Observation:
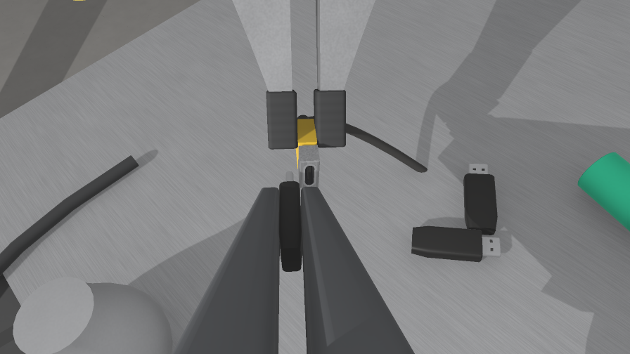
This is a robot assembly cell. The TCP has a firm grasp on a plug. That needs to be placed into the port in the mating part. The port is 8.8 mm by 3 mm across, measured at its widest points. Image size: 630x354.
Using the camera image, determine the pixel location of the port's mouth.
(309, 175)

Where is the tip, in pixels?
(289, 180)

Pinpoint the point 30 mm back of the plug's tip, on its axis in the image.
(291, 250)

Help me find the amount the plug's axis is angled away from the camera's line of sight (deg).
41.2°

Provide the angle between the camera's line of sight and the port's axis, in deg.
44.0°

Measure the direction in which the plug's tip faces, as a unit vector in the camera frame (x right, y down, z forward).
[-0.05, -0.66, 0.75]

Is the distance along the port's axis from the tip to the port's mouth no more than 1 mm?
yes

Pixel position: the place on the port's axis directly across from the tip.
(309, 176)

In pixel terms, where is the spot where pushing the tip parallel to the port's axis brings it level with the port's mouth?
(289, 179)

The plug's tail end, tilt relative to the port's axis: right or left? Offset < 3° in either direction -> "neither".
neither

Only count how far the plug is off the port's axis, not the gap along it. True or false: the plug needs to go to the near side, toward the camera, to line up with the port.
True

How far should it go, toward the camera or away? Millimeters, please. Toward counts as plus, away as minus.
+1.0 mm

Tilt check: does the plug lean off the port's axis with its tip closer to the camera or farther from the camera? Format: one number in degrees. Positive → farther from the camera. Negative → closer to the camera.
+3.4

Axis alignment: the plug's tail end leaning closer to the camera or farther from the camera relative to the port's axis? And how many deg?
closer, 3.4°

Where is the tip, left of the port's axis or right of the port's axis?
left
